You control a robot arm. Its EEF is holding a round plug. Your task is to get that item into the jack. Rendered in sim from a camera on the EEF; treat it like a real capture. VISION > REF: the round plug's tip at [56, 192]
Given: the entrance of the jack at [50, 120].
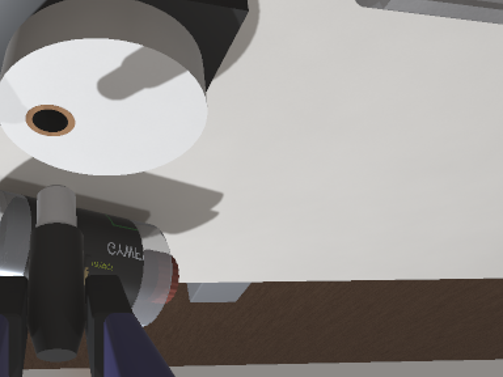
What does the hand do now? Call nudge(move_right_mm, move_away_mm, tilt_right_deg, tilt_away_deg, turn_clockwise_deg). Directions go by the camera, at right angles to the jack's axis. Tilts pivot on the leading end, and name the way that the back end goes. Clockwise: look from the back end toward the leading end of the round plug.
nudge(-4.6, 1.8, -6, 3, 0)

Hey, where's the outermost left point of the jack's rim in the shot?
[32, 118]

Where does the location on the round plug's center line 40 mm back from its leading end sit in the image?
[56, 336]

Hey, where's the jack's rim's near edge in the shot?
[51, 109]

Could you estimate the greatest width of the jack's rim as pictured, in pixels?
36 px

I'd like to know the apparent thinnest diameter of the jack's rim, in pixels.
22 px

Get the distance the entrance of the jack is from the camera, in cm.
16.6 cm

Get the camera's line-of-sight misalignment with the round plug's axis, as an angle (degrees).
56°

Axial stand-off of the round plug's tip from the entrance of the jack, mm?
26.7 mm

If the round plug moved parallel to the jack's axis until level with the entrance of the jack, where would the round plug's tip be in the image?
[65, 119]

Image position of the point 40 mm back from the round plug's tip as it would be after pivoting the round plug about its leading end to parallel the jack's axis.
[38, 337]

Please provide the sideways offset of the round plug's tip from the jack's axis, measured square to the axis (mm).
5.0 mm
